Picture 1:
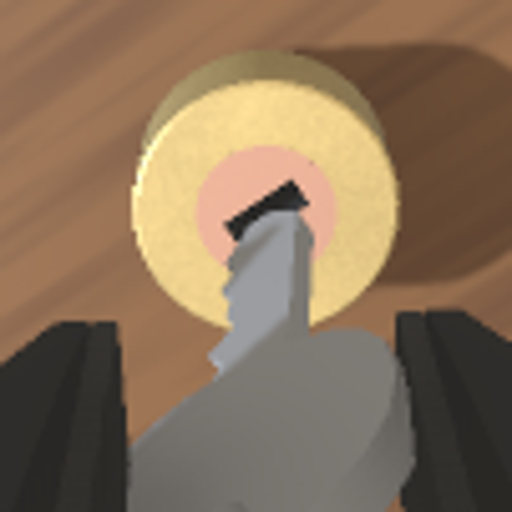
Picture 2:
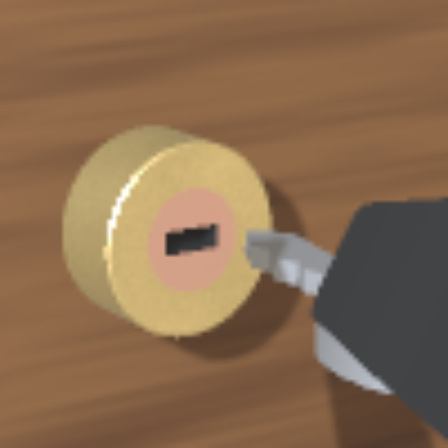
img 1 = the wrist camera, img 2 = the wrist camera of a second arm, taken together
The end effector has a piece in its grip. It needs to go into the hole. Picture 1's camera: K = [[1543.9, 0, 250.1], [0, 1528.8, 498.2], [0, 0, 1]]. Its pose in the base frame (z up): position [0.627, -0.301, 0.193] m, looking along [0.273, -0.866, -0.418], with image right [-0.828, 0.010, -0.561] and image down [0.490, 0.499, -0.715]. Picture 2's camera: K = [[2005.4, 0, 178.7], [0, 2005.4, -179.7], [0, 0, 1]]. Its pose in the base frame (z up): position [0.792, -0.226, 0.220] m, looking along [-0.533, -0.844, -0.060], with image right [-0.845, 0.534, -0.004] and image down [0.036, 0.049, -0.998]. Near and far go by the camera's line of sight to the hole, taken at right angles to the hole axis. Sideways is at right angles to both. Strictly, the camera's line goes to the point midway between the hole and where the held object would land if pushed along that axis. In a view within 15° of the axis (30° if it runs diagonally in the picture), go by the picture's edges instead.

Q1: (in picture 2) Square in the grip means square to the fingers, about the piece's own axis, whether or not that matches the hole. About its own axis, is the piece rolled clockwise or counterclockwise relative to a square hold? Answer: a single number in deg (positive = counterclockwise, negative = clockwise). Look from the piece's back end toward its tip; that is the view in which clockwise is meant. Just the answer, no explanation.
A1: 31
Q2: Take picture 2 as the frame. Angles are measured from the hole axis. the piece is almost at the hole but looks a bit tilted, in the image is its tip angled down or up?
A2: its tip is angled up.
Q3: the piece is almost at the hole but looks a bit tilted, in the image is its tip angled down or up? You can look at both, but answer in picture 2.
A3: its tip is angled up.
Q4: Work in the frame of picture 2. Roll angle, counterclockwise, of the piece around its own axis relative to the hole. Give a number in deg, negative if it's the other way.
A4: -1
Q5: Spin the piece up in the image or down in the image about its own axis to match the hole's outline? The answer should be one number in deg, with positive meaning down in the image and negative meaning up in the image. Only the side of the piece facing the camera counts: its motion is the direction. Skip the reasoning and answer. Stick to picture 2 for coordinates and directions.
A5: 1
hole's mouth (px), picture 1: [266, 214]
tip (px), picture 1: [269, 229]
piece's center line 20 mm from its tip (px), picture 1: [258, 333]
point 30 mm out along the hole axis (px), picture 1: [273, 340]
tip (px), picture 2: [253, 241]
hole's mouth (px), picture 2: [192, 239]
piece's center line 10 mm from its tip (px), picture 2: [293, 262]
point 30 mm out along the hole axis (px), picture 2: [329, 296]
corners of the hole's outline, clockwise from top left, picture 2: [166, 232], [218, 223], [218, 247], [166, 256]
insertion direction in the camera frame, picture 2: [-0.53, -0.05, 0.84]
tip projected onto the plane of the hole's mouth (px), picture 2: [202, 221]
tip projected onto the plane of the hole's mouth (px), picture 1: [267, 186]
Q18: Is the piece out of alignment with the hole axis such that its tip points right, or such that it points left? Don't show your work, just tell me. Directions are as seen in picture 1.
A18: right
